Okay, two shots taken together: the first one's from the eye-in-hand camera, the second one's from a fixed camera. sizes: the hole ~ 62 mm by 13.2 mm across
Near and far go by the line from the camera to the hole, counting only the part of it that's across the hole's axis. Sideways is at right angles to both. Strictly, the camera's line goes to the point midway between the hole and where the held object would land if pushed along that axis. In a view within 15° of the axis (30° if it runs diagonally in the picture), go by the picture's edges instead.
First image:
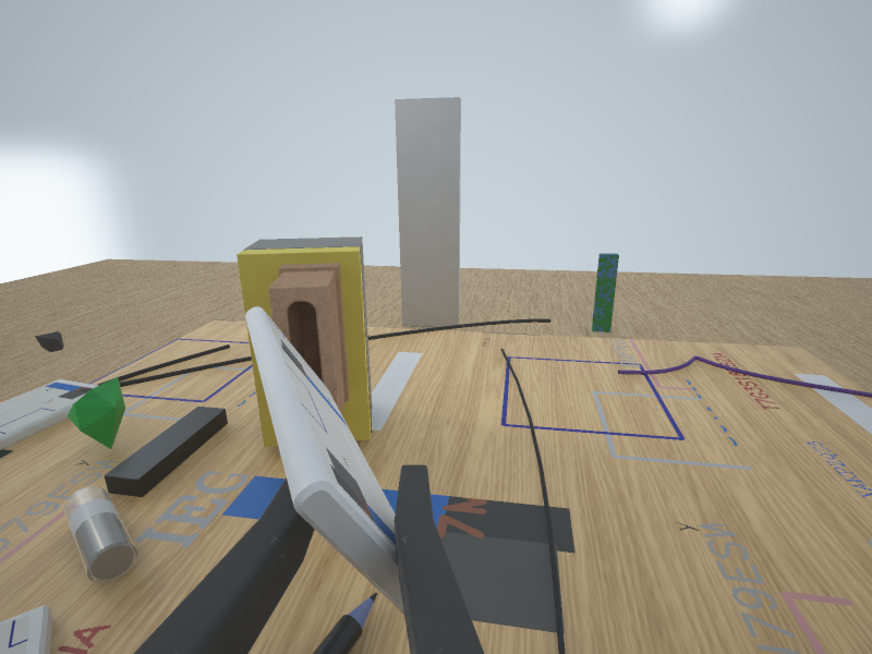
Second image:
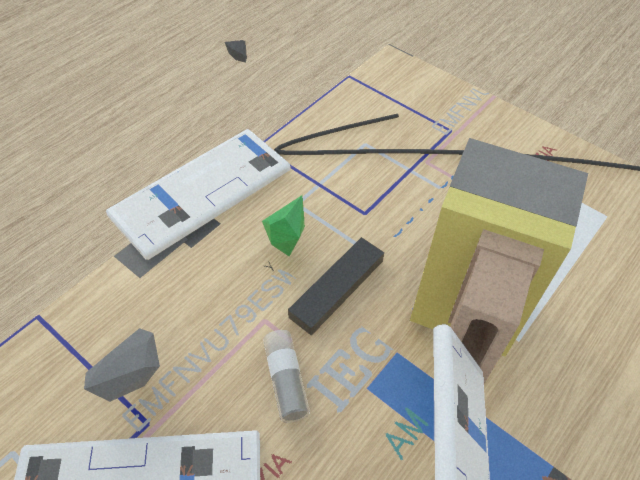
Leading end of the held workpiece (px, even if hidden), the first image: [289, 355]
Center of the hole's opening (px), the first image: [306, 363]
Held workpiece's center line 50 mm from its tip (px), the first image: [309, 401]
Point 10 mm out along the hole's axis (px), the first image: [303, 371]
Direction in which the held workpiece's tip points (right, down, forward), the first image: [-0.41, -0.30, 0.86]
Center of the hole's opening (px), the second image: [472, 351]
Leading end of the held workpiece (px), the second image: [459, 349]
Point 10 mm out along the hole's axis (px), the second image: [466, 368]
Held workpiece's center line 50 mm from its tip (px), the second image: [463, 450]
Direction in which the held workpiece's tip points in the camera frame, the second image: [0.10, -0.80, 0.59]
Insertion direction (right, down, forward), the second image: [0.40, -0.73, 0.55]
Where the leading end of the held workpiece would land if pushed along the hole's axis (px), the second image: [462, 341]
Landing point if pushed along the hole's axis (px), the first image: [291, 351]
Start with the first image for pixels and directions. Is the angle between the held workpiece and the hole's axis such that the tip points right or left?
Left
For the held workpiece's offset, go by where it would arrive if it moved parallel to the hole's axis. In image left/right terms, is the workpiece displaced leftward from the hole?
Yes
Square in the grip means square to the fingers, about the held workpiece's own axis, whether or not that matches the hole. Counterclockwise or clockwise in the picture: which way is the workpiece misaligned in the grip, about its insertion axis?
counterclockwise
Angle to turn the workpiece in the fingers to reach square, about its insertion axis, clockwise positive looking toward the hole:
+29°
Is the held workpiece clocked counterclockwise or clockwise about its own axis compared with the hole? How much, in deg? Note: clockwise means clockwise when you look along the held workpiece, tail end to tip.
Counterclockwise, 29°
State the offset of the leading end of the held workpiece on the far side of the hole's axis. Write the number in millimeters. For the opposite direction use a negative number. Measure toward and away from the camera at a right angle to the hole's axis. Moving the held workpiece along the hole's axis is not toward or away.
-3
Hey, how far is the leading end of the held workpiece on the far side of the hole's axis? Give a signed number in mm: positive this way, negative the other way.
-3
